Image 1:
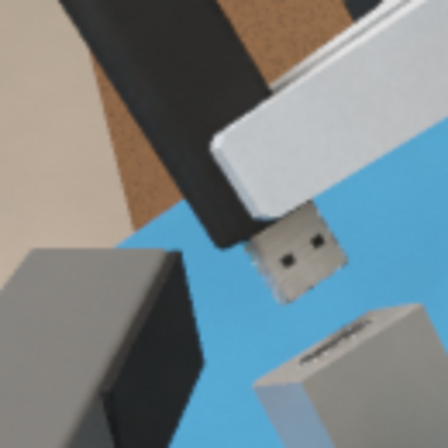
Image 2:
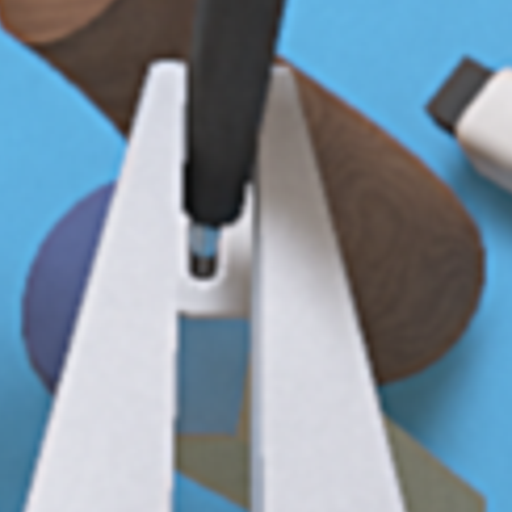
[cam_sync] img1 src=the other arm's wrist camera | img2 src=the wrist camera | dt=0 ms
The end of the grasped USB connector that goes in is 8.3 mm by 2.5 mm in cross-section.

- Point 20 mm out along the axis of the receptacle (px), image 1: (234, 146)
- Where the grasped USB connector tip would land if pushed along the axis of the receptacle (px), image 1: (343, 337)
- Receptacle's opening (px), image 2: (203, 237)
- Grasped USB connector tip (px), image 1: (315, 283)
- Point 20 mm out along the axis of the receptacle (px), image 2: (214, 109)
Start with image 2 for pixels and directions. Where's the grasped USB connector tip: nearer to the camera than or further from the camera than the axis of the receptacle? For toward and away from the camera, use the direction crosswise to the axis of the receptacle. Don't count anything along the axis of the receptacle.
Nearer
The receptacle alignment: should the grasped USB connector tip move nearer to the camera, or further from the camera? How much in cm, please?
Further, 0.08 cm
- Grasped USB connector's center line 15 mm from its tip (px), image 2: (222, 104)
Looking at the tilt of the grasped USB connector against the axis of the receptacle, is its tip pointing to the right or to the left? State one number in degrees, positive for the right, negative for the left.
-2
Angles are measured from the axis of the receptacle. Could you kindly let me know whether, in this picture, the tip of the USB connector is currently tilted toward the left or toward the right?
The tip is tilted toward the left.
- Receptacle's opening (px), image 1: (336, 341)
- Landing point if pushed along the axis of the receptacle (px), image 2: (202, 245)
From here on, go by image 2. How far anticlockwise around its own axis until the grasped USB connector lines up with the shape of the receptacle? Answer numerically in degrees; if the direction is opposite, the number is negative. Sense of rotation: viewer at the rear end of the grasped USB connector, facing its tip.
0
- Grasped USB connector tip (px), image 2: (205, 214)
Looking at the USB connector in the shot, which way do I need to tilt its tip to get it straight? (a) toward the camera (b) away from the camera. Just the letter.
b
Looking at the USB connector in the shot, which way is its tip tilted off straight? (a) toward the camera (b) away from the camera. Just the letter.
a
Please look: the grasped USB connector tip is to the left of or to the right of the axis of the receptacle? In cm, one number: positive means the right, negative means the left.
0.00
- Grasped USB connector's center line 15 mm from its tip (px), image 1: (227, 141)
